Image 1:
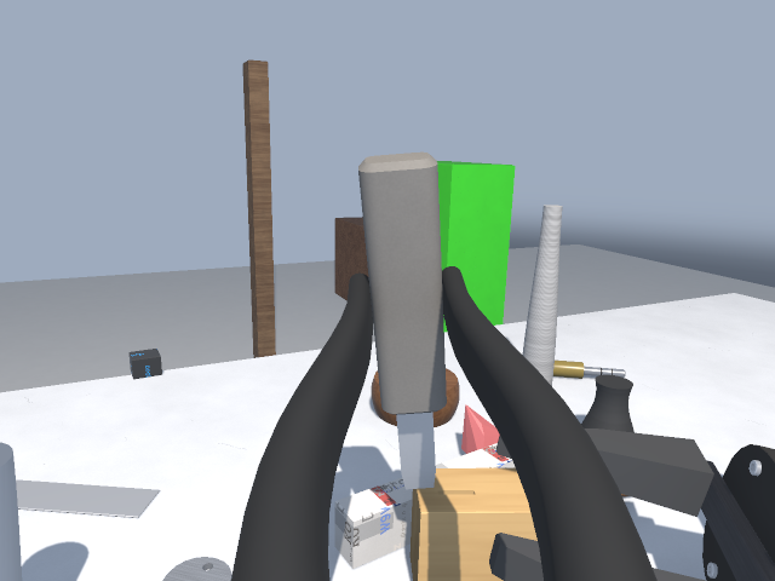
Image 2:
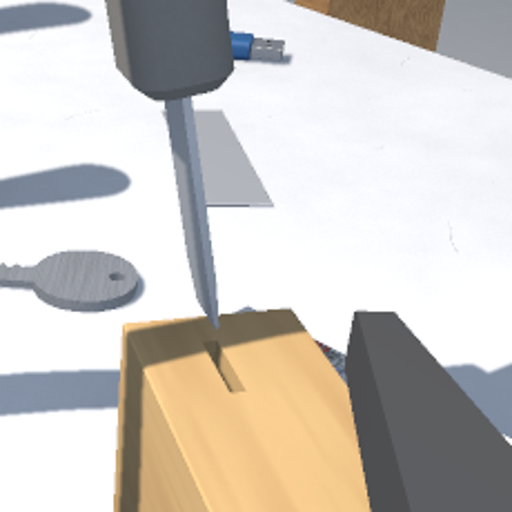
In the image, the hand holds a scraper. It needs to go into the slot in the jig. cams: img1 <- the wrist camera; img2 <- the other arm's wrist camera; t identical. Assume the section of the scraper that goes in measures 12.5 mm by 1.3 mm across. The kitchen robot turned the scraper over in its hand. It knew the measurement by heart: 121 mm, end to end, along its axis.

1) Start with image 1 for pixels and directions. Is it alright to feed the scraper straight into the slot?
No. Tilt the scraper's rear end 4.4° right and 11.3° away from the camera, pivoting on its bottom. Move the scraper 14 mm right. Then slide it straight in.

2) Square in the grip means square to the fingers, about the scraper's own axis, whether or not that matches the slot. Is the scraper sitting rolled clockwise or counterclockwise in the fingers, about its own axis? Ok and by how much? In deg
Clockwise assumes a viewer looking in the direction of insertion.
0.0°
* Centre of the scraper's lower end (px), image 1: (419, 487)
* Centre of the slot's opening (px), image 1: (456, 492)
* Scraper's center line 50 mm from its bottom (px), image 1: (411, 373)
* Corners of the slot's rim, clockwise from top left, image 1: (437, 490), (474, 490), (475, 494), (438, 494)
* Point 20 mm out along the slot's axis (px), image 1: (459, 443)
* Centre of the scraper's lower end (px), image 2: (207, 313)
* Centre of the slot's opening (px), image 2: (223, 365)
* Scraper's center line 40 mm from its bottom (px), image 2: (172, 63)
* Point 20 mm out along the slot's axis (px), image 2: (236, 244)
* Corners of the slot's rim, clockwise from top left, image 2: (201, 341), (216, 340), (246, 391), (230, 393)
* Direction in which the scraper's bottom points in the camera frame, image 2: [0.16, 0.87, 0.46]
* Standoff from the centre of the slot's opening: 1 mm
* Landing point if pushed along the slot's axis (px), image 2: (207, 317)
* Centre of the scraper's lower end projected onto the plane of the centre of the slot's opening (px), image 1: (419, 489)

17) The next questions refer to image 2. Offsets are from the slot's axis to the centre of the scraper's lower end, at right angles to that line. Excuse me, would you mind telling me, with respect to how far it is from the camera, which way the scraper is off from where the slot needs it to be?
Too far from the camera
